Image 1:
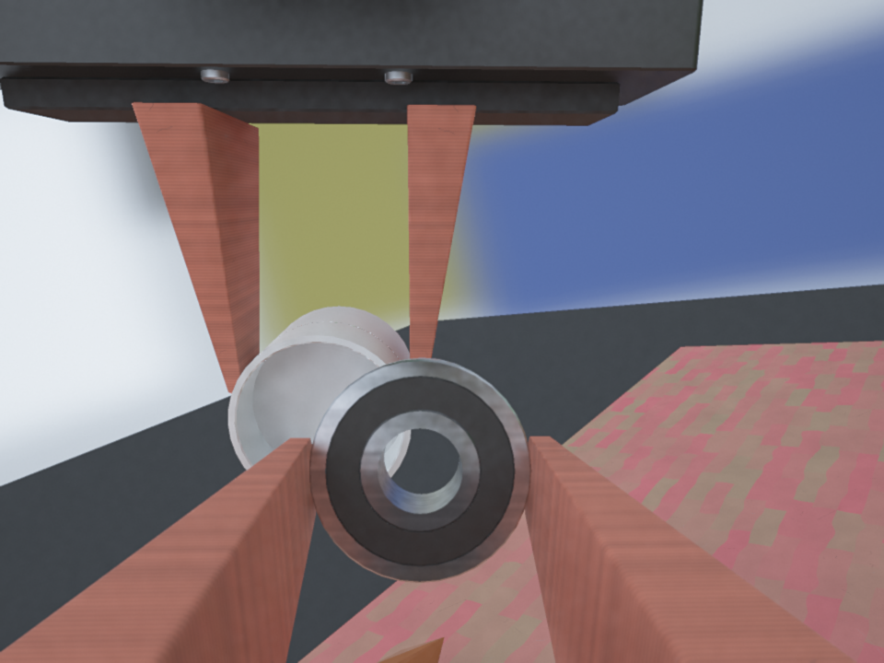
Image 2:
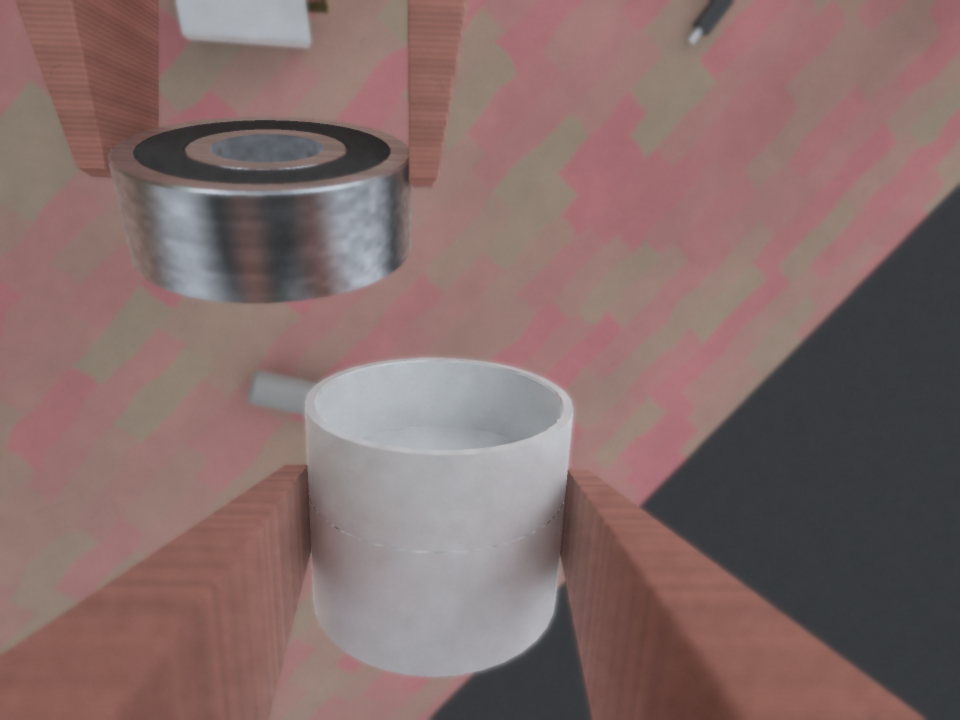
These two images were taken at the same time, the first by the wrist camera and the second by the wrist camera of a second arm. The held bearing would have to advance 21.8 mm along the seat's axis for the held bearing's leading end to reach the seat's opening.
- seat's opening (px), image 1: (320, 424)
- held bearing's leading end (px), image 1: (421, 456)
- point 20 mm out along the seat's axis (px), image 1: (300, 466)
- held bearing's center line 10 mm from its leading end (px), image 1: (420, 468)
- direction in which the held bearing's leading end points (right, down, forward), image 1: [0.00, 0.02, 1.00]
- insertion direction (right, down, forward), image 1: [-0.01, -0.23, 0.97]
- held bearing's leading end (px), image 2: (278, 243)
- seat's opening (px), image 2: (440, 396)
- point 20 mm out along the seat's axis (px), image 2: (444, 259)
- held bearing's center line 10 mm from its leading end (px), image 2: (269, 165)
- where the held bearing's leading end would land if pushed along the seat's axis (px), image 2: (286, 400)
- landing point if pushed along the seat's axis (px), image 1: (422, 412)
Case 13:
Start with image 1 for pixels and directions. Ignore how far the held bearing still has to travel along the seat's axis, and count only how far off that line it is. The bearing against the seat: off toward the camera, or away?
toward the camera
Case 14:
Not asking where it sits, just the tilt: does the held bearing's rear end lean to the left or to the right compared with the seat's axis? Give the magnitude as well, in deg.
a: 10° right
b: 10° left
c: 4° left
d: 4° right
c
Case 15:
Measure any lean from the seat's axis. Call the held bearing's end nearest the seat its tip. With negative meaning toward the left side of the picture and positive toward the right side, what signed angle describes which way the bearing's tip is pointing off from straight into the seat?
+4°
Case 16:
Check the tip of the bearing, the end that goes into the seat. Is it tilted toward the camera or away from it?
Away from it
